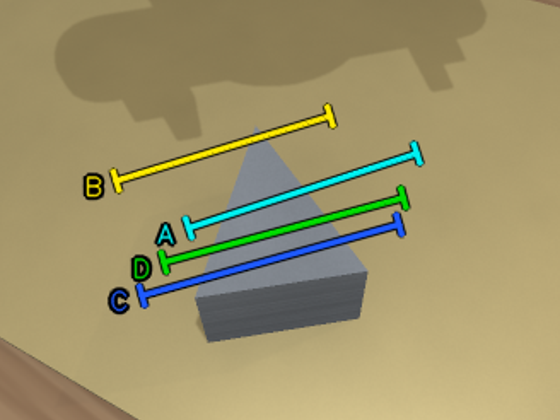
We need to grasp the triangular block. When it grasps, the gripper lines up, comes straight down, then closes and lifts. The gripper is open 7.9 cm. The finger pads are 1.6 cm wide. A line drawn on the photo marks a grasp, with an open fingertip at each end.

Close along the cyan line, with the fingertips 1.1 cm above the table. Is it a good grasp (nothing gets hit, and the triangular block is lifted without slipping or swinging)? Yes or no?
Yes
